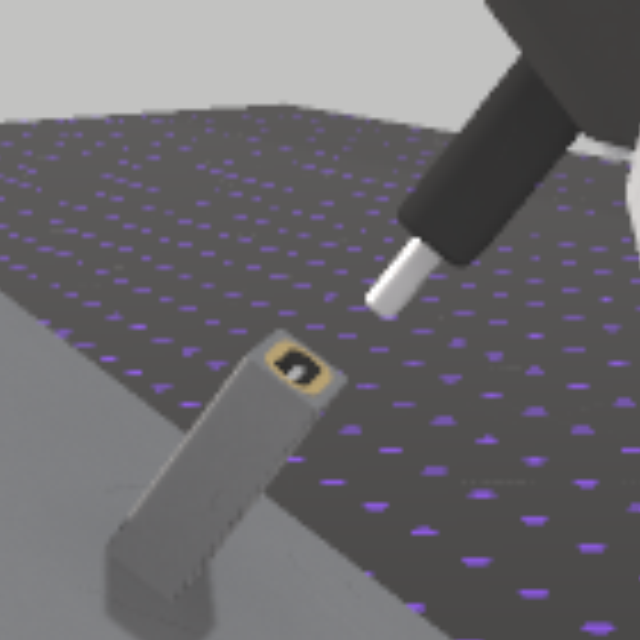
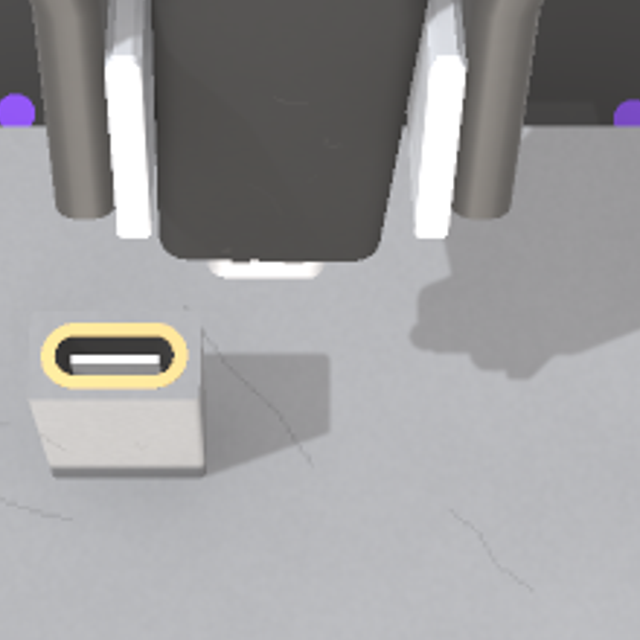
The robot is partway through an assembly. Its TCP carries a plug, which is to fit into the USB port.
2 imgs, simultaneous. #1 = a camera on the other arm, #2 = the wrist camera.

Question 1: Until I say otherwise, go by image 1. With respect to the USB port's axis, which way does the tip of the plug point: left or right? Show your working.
Tip at [384, 301]
10 mm back along its center line: [467, 198]
If it were straight, that would be at [464, 195]
The difference has a component of 4.3 px right
At about 13.69 px/mm, that's 4.3 / 13.69 = 0.3 mm
Its tail end leans asin(0.3 / 10) = 2° that way, so its tip points left
Final answer: Left
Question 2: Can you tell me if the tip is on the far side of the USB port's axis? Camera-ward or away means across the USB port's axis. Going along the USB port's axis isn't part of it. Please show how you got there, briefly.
Image 1: tip at [384, 301], USB port at [298, 367]
Image 2: tip at [266, 262], USB port at [114, 355]
Let g be the gap along the axis, d the offset away from image 1's camera, and s the offset to the right in image 1
s ≈ 2.3 mm
In image 1 it looks 7.8 mm out along the axis: 0.96 g + 0.27 d = 7.8
In image 2 it looks 11.7 mm across the axis (right is positive): -0.99 d + 0.15 s = 11.7
Solving: g = 11.4 mm, d = -11.5 mm
Final answer: No
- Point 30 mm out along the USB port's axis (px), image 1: [524, 65]
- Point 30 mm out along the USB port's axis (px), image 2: [83, 190]
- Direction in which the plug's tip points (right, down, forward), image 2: [-0.03, 0.45, 0.89]
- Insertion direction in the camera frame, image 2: [0.00, 0.42, 0.91]
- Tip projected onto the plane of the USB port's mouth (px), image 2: [265, 319]
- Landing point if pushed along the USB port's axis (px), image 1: [297, 417]
